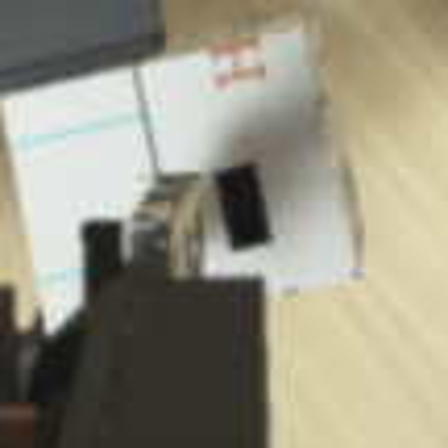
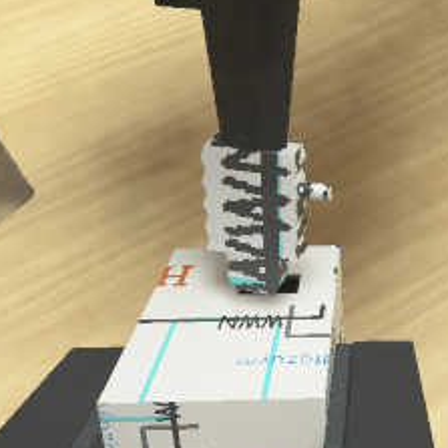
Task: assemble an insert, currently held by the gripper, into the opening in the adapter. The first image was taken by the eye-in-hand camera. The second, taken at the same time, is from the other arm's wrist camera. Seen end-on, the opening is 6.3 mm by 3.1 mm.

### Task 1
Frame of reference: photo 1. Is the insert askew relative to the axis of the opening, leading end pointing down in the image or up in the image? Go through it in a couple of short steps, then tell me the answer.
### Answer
Leading end at (191, 219)
10 mm back along its center line: (169, 257)
If it were straight, that would be at (172, 250)
The difference has a component of 7.2 px down in the image
At about 13.59 px/mm, that's 7.2 / 13.59 = 0.5 mm
Its rear end leans asin(0.5 / 10) = 3° that way, so its leading end points up in the image
So: Up
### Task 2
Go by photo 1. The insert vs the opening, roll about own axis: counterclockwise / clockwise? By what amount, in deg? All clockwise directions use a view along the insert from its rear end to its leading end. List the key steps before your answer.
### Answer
Across its leading end, its midline runs from (179, 220) to (203, 219)
Matched to the opening, that would run from (179, 222) to (203, 217)
So it's rolled about 12° clockwise
So: Clockwise, 12°
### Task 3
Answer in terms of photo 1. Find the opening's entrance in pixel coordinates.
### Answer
(243, 207)
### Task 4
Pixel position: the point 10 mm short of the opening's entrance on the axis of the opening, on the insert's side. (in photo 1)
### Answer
(229, 236)
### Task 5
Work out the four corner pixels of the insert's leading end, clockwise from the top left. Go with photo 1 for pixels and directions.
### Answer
(178, 193), (203, 193), (204, 246), (179, 246)
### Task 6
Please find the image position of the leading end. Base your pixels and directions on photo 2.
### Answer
(259, 286)
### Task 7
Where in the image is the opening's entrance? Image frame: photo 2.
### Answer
(269, 284)
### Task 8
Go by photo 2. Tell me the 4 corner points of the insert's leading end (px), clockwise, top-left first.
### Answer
(244, 278), (281, 284), (274, 295), (237, 289)
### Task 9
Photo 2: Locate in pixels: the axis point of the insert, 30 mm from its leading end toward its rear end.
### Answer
(249, 26)
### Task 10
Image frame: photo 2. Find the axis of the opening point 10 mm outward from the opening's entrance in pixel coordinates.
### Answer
(263, 208)
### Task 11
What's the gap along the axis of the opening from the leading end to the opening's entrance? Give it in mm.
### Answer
2.4 mm
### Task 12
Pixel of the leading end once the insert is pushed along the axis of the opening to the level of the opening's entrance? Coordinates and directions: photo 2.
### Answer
(260, 304)
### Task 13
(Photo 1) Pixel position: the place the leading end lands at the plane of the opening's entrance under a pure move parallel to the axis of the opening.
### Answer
(195, 213)
